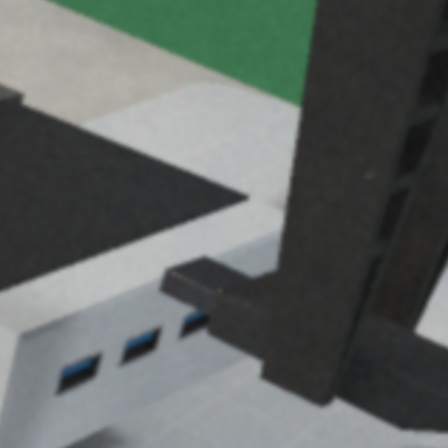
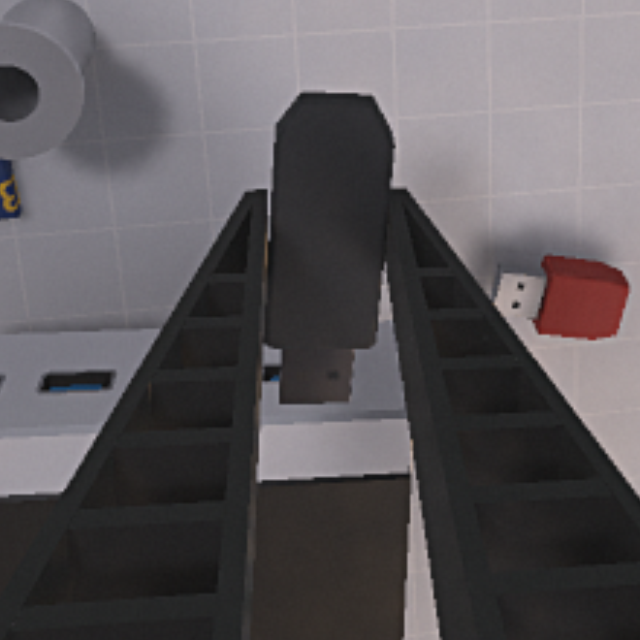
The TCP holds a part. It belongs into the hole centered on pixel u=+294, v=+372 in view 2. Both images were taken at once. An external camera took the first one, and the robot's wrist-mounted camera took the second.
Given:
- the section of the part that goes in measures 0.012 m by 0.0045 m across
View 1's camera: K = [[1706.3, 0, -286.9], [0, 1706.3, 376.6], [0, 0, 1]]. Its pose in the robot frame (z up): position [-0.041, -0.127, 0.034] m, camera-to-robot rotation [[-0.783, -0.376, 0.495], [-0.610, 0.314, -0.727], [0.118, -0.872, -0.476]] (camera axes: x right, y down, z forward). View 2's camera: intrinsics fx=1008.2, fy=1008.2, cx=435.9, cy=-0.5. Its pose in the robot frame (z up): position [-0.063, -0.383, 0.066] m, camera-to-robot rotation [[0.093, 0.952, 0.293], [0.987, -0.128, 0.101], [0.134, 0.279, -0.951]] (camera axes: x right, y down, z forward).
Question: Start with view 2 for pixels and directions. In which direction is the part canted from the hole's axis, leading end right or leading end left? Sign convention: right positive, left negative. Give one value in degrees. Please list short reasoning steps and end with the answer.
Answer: Leading end at x=314, y=395
50 mm back along its center line: x=335, y=122
If it were straight, that would be at x=319, y=121
The difference has a component of 16.3 px right
At about 6.46 px/mm, that's 16.3 / 6.46 = 2.5 mm
Its tail end leans asin(2.5 / 50) = 3° that way, so its leading end points left
Answer: -3

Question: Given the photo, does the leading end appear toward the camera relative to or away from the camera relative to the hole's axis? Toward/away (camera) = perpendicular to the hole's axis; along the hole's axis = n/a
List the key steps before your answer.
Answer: View 2: leading end at x=314, y=395, hole at x=294, y=372
View 1: leading end at x=181, y=272, hole at x=79, y=373
Let g be the gap along the axis, d the offset away from view 2's camera, and s the offset to the right in view 2
s ≈ 3.6 mm
In view 2 it looks -3.8 mm out along the axis: 0.81 g + 0.59 d - 0.01 s = -3.8
In view 1 it looks -23.3 mm across the axis (down is positive): 0.88 d + 0.47 s = -23.3
Solving: g = 16.0 mm, d = -28.4 mm
Answer: toward

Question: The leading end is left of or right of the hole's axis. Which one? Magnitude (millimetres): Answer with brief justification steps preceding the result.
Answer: Leading end at x=314, y=395, hole at x=294, y=372
Gap along the axis ≈ 16.1 mm
Pushed straight in, it lands at x=313, y=474
Its miss has a component of 19.5 px right
Scale that way ≈ 5.41 px/mm
Offset = 19.5 / 5.41 = 3.6 mm
Answer: right, 3.6 mm
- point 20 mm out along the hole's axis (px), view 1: x=170, y=419
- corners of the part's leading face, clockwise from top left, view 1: x=164, y=267, x=204, y=254, x=198, y=277, x=157, y=291
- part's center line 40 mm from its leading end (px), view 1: x=390, y=371
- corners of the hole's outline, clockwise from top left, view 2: x=262, y=365, x=326, y=362, x=327, y=379, x=262, y=382
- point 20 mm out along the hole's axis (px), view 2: x=296, y=284
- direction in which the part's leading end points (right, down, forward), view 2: [-0.10, 0.96, 0.27]
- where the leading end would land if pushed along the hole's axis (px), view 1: x=104, y=238

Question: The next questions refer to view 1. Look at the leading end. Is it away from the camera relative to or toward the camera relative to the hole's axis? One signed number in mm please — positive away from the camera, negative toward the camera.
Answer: -15.6

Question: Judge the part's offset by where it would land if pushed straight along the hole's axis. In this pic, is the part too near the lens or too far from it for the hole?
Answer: Too near
